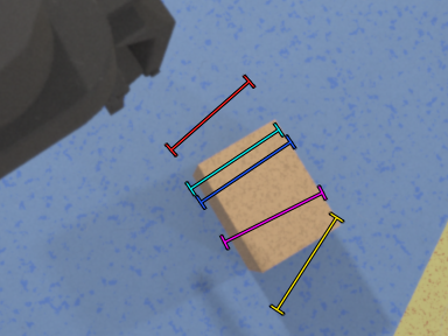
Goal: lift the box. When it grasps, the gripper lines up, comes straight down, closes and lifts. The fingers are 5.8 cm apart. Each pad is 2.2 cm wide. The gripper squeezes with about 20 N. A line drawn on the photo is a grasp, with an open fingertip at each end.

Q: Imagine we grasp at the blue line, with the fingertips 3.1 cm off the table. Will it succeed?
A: Yes
